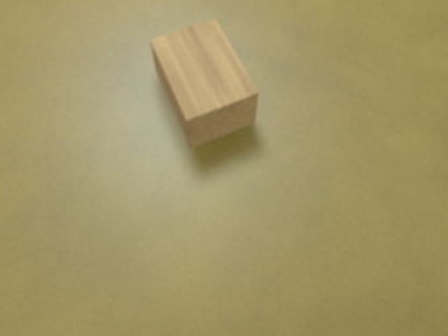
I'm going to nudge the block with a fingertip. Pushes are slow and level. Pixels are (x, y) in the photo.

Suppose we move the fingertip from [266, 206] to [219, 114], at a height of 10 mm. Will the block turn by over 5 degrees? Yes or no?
No
